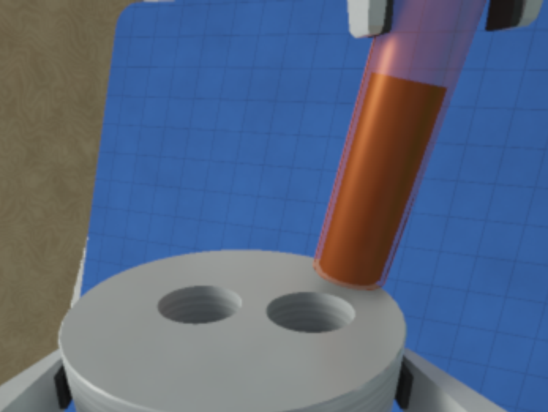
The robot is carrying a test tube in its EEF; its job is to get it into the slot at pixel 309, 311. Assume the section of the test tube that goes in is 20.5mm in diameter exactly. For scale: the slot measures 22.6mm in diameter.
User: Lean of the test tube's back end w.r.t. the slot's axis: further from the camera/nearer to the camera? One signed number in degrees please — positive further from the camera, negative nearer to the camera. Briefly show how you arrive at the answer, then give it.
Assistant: If it were straight, the test tube would be seen about 67° from end-on
It's seen about 71° from end-on
Its back end leans 71 - 67 = 4° further from the camera, so its leading end points nearer to the camera
So: 4
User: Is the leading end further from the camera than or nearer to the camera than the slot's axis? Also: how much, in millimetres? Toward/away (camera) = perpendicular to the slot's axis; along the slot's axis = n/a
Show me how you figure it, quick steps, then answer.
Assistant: Leading end at (347, 276), slot at (309, 311)
Gap along the axis ≈ 2.2 mm
Pushed straight in, it lands at (347, 283)
Its miss has a component of 29.5 px further from the camera
Scale that way ≈ 1.63 px/mm
Offset = 29.5 / 1.63 = 18.1 mm
So: 18.1 mm further
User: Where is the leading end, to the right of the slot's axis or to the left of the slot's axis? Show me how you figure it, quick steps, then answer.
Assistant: Leading end at (347, 276), slot at (309, 311)
Gap along the axis ≈ 2.2 mm
Pushed straight in, it lands at (347, 283)
Its miss has a component of 34.5 px to the right
Scale that way ≈ 3.77 px/mm
Offset = 34.5 / 3.77 = 9.2 mm
So: right
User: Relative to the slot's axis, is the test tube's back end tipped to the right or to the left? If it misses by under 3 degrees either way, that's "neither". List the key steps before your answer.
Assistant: Leading end at (347, 276)
50 mm back along its center line: (412, 70)
If it were straight, that would be at (371, 66)
The difference has a component of 42.5 px to the right
At about 4.61 px/mm, that's 42.5 / 4.61 = 9.2 mm
Its back end leans asin(9.2 / 50) = 11° that way, so its leading end points to the left
So: right
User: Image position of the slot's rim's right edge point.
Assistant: (354, 313)
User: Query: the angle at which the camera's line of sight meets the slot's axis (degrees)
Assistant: 63
